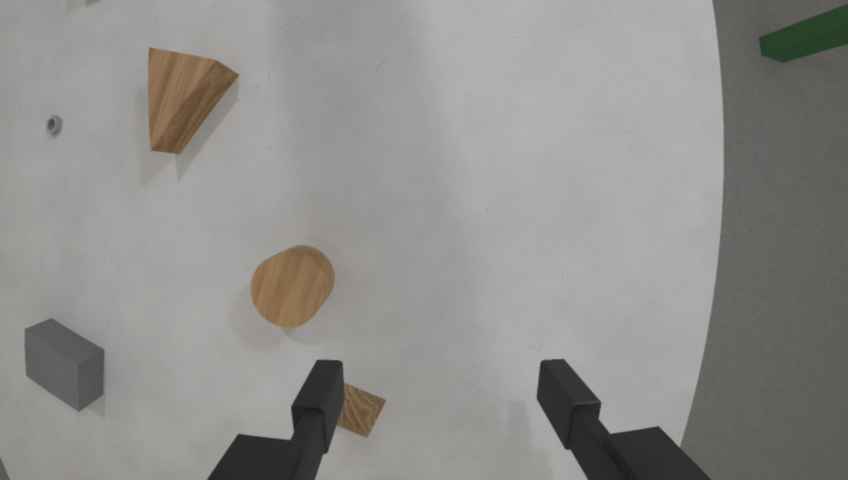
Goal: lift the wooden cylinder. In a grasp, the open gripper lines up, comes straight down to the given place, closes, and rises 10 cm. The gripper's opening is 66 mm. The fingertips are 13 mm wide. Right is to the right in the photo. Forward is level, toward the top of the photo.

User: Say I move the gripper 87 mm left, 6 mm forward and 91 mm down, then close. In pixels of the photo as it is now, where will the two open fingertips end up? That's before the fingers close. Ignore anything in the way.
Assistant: [221, 295] and [332, 299]

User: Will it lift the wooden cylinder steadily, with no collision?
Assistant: Yes.
